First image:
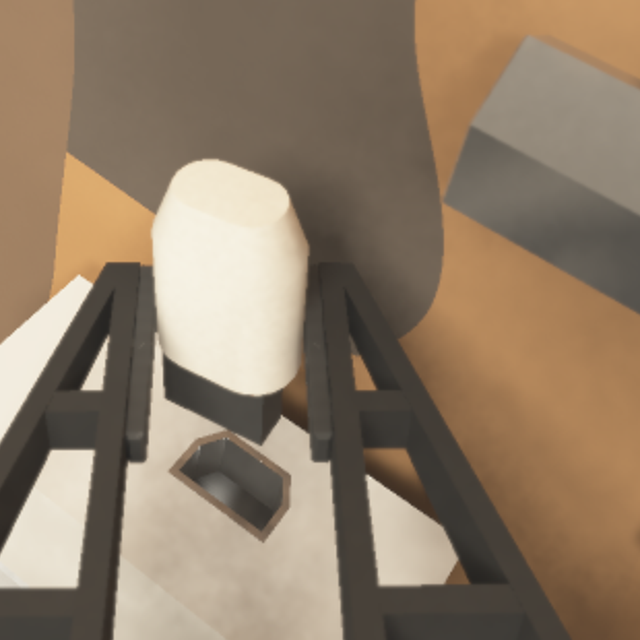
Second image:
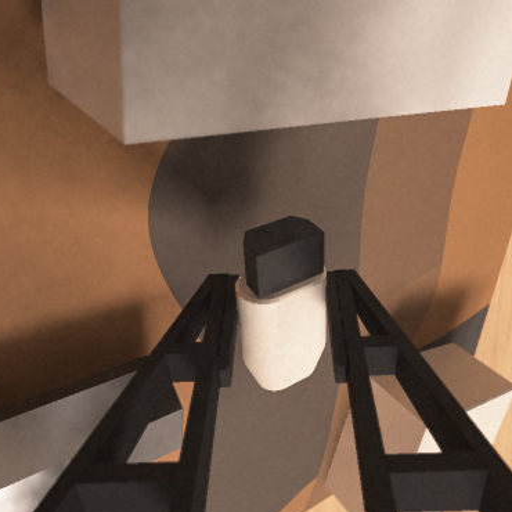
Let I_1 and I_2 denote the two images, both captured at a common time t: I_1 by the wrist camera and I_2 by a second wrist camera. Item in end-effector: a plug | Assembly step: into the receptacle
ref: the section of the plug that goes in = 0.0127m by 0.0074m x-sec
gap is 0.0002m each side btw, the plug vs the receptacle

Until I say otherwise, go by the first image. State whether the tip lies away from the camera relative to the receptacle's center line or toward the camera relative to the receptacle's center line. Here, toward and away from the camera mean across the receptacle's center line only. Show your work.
The first image: tip at [229, 400], receptacle at [237, 478]
The second image: tip at [279, 232], receptacle at [266, 92]
Let g be the gap along the axis, d the offset away from the first image's camera, and s the offset to the right in the first image
s ≈ -3.2 mm
In the first image it looks 7.9 mm out along the axis: 0.49 g + 0.87 d + 0.02 s = 7.9
In the second image it looks 22.2 mm out along the axis: 0.98 g - 0.2 d + 0.04 s = 22.2
Solving: g = 22.1 mm, d = -3.3 mm
So: Toward
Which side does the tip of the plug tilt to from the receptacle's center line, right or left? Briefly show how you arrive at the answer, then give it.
Tip at [229, 400]
30 mm back along its center line: [229, 202]
If it were straight, that would be at [268, 227]
The difference has a component of 43.8 px left
At about 10.36 px/mm, that's 43.8 / 10.36 = 4.2 mm
Its back end leans asin(4.2 / 30) = 8° that way, so its tip points right
So: Right
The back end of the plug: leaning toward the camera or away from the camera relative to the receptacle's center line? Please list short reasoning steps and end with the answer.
If it were straight, the plug would be seen about 33° from end-on
It's seen about 38° from end-on
Its back end leans 38 - 33 = 5° away from the camera, so its tip points toward the camera
So: Away
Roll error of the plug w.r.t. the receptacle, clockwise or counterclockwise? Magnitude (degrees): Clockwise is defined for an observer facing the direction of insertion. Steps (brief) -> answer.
Across its tip, its midline runs from [182, 377] to [277, 423]
Matched to the receptacle, that would run from [184, 374] to [275, 426]
So it's rolled about 5° counterclockwise
So: 5° counterclockwise
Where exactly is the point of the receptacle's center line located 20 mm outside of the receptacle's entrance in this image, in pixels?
[259, 392]
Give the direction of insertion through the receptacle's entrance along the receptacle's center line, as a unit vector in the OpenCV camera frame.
[-0.14, 0.73, 0.67]
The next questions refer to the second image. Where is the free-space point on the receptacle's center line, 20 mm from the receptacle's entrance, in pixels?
[257, 211]
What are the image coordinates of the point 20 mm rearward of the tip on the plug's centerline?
[283, 324]
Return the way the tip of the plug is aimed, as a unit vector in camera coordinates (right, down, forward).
[-0.03, -0.88, -0.48]
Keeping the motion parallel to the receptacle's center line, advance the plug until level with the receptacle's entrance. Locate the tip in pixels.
[292, 98]
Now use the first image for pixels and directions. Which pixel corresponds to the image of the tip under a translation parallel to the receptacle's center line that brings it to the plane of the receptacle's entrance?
[207, 496]
